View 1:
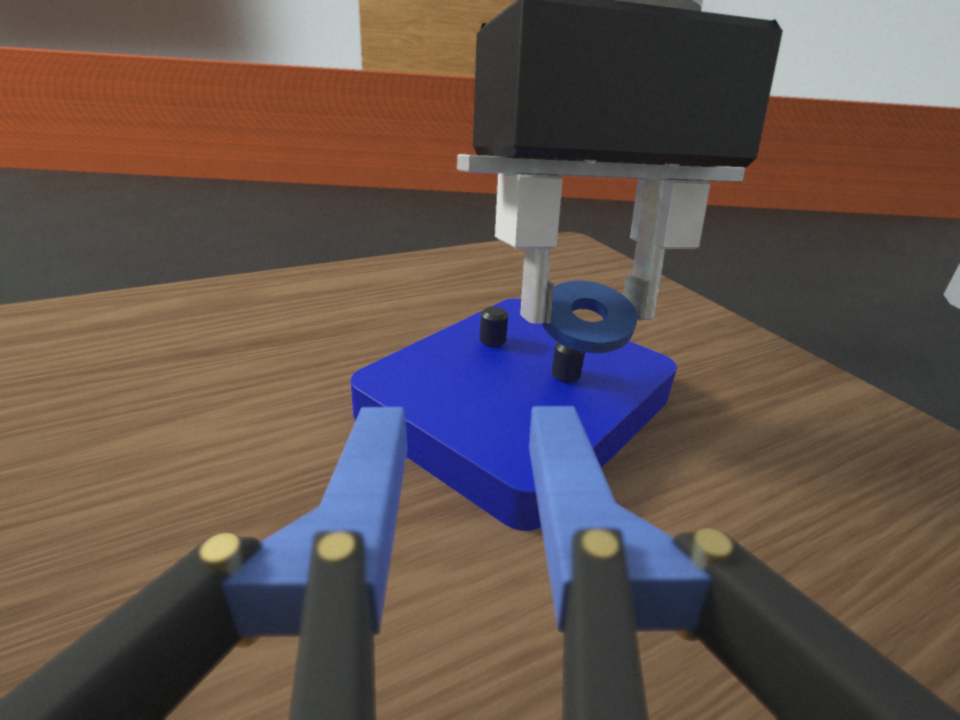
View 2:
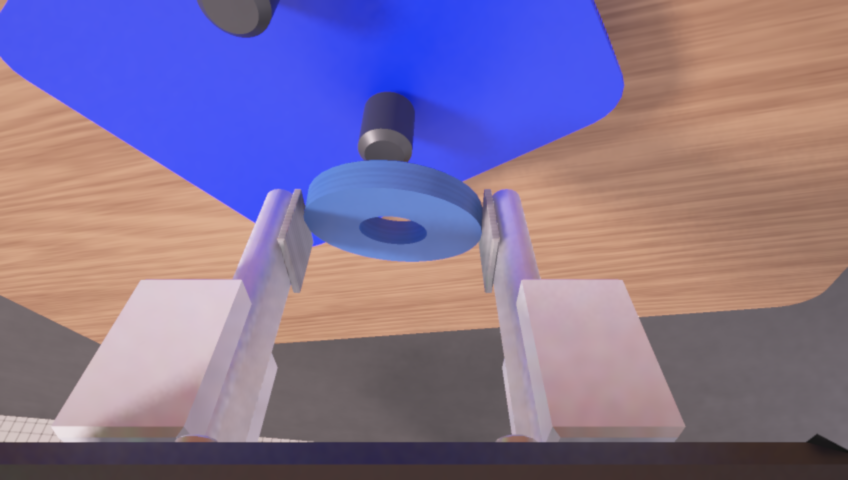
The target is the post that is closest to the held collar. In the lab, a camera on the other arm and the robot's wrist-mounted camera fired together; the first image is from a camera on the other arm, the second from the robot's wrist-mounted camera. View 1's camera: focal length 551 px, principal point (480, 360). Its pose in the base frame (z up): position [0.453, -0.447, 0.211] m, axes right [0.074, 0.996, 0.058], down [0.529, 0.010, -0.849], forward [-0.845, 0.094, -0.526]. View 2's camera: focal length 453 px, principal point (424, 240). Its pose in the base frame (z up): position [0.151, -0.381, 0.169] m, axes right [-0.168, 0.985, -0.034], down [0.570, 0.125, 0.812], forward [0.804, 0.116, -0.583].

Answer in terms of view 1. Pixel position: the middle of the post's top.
(571, 343)
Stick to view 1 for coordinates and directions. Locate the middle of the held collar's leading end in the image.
(586, 320)
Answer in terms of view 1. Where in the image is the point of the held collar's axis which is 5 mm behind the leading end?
(588, 312)
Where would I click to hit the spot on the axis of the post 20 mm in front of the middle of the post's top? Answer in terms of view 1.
(577, 304)
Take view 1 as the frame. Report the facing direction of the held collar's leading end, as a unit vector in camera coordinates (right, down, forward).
[-0.07, 0.71, 0.71]
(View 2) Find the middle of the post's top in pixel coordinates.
(384, 155)
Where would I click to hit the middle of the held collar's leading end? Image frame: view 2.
(395, 206)
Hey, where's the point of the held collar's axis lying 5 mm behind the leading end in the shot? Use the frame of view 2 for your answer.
(393, 225)
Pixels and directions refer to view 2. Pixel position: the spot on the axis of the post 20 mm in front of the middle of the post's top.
(377, 216)
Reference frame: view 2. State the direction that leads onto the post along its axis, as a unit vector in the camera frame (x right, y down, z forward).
[0.03, -0.81, 0.58]
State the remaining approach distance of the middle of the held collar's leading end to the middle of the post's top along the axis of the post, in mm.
13.6 mm
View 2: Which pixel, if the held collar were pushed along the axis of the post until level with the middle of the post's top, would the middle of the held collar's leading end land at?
(399, 166)
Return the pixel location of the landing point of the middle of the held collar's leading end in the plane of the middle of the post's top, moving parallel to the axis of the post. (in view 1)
(581, 347)
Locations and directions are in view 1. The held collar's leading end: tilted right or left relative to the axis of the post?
left
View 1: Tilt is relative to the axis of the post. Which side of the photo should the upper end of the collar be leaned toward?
The left.
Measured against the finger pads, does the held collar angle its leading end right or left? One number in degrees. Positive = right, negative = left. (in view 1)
4
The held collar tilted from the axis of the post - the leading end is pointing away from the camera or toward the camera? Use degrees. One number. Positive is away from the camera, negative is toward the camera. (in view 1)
13
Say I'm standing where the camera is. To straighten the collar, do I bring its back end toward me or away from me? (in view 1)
Away
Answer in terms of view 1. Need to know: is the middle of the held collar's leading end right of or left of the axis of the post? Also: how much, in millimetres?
5.1 mm right
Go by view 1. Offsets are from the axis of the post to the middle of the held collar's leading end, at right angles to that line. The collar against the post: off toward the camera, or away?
toward the camera
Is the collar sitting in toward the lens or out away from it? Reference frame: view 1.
in
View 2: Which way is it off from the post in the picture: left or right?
Right
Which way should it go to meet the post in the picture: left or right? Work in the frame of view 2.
Left
